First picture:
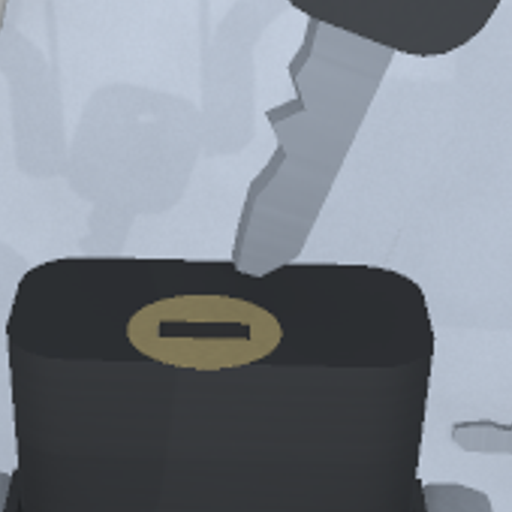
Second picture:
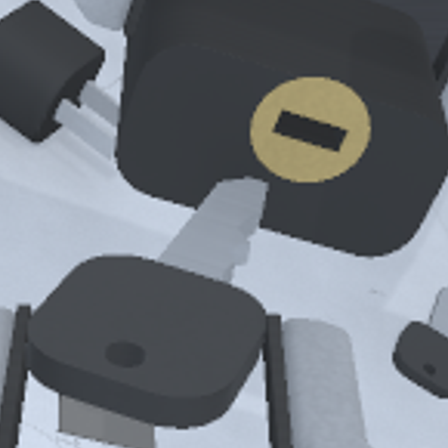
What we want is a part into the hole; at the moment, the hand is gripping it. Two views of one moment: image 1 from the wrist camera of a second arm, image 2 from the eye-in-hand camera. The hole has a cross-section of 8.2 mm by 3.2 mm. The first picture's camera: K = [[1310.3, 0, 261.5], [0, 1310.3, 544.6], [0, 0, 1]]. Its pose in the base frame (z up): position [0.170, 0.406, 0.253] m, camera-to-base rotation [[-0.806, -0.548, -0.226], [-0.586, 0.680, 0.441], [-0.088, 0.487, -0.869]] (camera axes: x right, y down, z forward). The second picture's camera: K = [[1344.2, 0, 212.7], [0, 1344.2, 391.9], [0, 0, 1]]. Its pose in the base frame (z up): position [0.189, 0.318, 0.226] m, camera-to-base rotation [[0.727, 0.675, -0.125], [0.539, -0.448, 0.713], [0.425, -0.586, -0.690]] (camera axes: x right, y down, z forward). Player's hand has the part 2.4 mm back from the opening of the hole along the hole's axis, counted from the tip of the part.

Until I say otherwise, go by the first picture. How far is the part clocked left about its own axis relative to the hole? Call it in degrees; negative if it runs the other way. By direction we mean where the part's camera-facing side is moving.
-12
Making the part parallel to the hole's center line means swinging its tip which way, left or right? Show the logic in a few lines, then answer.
Tip at [245, 266]
20 mm back along its center line: [336, 63]
If it were straight, that would be at [253, 46]
The difference has a component of 84.4 px right
At about 11.87 px/mm, that's 84.4 / 11.87 = 7.1 mm
Its rear end leans asin(7.1 / 20) = 21° that way, so its tip points left
Answer: right
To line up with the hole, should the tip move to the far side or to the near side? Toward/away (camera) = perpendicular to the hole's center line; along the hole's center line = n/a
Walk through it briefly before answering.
The first picture: tip at [245, 266], hole at [204, 330]
The second picture: tip at [256, 190], hole at [310, 131]
Let g be the gap along the axis, d the offset away from the first picture's camera, and s the offset to the right in the first picture
s ≈ 3.6 mm
In the first picture it looks 5.9 mm out along the axis: 0.88 g + 0.47 d - 0.01 s = 5.9
In the second picture it looks 6.0 mm out along the axis: 0.51 g + 0.76 d - 0.4 s = 6.0
Solving: g = 2.4 mm, d = 8.2 mm
Answer: near side
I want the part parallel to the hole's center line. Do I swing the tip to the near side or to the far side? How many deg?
1° to the far side
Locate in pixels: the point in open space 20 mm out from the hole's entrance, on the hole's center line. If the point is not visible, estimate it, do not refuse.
[207, 106]
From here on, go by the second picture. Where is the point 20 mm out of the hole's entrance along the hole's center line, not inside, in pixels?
[321, 230]
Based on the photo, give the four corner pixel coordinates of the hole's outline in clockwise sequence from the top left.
[281, 109], [348, 129], [338, 152], [272, 132]
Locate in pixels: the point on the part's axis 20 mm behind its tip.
[196, 271]
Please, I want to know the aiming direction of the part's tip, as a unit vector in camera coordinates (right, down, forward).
[0.34, -0.54, 0.77]
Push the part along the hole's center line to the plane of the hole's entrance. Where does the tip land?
[256, 179]
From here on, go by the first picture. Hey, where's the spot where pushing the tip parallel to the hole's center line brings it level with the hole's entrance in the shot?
[244, 290]
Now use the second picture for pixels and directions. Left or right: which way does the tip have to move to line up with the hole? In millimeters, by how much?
6.7 mm right
